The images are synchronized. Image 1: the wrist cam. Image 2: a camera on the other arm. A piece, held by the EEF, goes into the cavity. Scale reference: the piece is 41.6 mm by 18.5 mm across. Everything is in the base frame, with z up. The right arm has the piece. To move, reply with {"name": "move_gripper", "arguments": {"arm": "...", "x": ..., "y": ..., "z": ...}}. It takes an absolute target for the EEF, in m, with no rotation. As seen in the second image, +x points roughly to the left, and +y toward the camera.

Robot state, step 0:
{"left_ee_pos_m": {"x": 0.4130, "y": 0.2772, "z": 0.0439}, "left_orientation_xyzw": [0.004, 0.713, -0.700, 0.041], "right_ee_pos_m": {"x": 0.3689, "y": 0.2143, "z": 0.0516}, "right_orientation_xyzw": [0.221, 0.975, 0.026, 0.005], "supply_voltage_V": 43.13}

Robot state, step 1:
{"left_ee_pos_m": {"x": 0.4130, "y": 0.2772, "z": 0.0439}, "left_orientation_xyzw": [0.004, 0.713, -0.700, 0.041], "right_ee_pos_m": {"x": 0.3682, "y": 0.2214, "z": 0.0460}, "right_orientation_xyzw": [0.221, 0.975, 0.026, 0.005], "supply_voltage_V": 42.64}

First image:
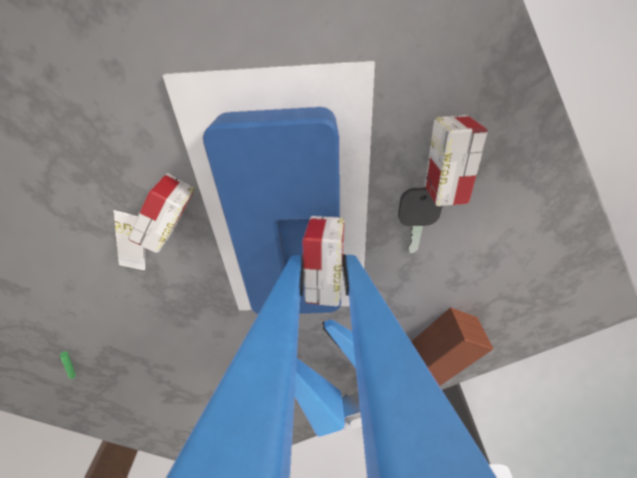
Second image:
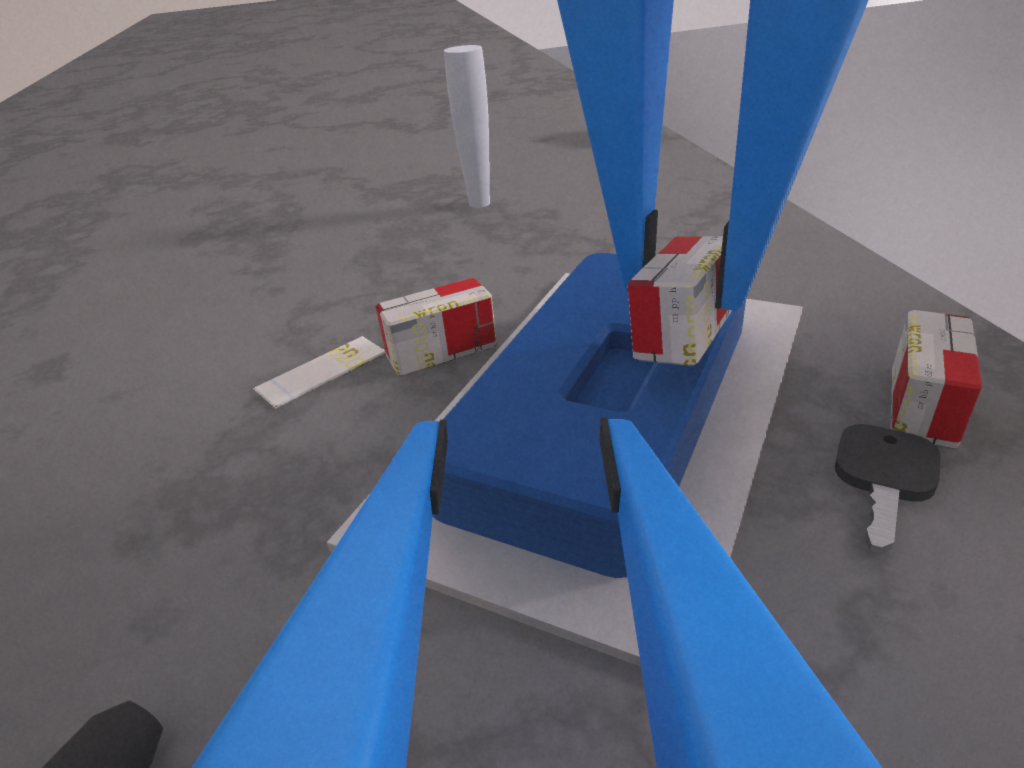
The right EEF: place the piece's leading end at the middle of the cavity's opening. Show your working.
Now at {"x": 0.3682, "y": 0.2214, "z": 0.0460}
Move by {"x": 0.0200, "y": -0.0001, "z": -0.0095}
x: 0.3682 + 0.0200 = 0.3882
y: 0.2214 - 0.0001 = 0.2213
z: 0.0460 - 0.0095 = 0.0365
So: {"name": "move_gripper", "arguments": {"arm": "right", "x": 0.3882, "y": 0.2213, "z": 0.0365}}
